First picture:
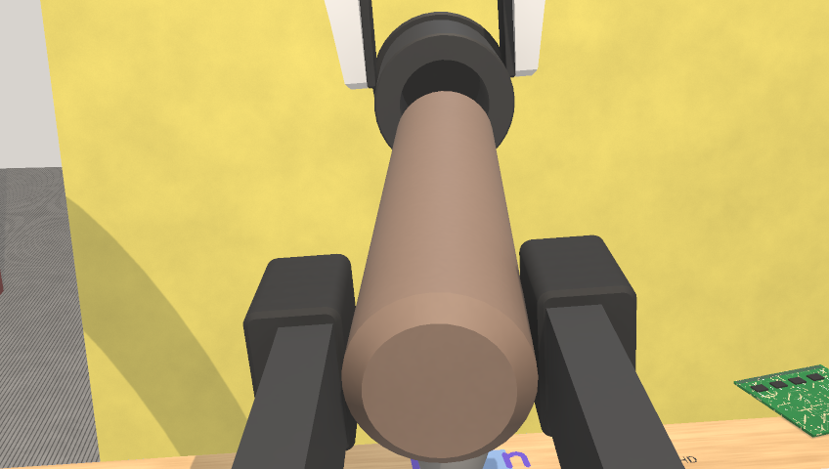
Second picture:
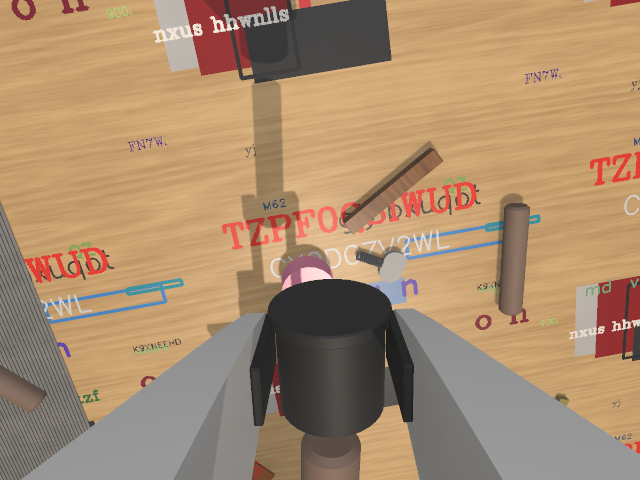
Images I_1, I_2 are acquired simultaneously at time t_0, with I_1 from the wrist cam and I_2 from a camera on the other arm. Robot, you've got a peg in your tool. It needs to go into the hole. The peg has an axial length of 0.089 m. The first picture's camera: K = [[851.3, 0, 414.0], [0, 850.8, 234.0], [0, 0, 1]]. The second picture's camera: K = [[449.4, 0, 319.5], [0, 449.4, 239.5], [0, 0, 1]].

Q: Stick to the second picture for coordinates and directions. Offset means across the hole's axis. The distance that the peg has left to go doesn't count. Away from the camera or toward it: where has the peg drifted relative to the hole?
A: Away from it
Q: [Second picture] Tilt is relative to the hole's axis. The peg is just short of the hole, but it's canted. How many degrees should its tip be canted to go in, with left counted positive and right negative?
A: +3°
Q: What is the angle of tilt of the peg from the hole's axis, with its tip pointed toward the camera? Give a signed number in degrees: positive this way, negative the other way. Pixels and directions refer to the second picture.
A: +1
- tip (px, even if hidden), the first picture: (444, 136)
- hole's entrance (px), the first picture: (444, 105)
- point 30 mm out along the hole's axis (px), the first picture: (451, 139)
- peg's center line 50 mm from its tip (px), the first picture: (442, 234)
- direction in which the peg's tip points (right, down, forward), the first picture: [0.04, -0.36, 0.93]
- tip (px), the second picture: (331, 439)
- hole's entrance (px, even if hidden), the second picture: (332, 400)
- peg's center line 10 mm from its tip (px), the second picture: (330, 464)
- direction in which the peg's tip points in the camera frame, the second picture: [0.01, -0.93, -0.36]
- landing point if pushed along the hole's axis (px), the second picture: (329, 394)
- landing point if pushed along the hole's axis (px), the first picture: (441, 118)
